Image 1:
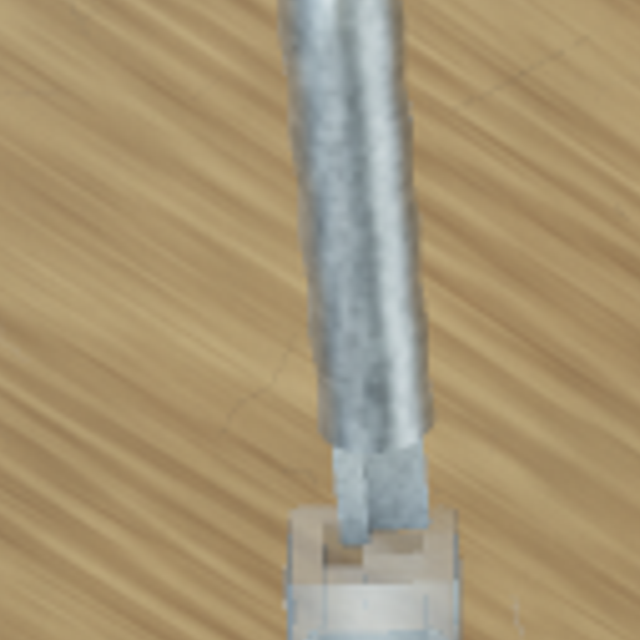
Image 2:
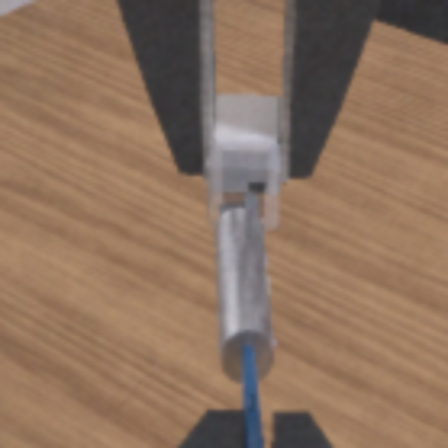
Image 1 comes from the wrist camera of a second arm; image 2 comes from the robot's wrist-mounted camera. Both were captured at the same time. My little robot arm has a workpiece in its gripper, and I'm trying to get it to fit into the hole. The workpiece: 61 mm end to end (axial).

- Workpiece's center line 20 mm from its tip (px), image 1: (357,208)
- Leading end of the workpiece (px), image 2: (237,209)
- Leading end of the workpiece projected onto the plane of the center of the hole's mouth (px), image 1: (385,534)
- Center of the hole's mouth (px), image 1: (373,543)

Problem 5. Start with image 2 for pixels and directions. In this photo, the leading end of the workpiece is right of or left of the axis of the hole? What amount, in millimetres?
0.7 mm left

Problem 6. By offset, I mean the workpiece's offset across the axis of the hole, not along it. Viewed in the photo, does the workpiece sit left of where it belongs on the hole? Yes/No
Yes
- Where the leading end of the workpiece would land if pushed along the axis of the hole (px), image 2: (237,206)
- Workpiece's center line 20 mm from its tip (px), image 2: (242,292)
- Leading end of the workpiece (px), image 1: (385,524)

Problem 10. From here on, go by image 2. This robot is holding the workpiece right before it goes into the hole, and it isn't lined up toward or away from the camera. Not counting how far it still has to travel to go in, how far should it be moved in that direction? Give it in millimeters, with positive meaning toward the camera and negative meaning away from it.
+1.3 mm

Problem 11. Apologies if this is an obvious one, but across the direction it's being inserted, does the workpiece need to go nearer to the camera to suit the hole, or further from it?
nearer

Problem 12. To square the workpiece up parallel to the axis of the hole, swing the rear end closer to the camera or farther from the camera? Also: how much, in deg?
0 degrees

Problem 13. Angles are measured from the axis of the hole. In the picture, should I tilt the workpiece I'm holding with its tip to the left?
No

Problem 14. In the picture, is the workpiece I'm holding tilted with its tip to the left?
Yes
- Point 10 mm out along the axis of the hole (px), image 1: (370,389)
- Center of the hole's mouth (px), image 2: (243,199)

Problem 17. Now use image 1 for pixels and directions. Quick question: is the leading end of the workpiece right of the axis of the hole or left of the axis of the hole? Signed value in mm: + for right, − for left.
0.8

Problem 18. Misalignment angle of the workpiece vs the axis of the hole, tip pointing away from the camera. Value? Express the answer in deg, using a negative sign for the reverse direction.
0

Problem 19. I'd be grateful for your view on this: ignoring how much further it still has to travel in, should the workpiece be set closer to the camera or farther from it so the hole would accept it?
closer
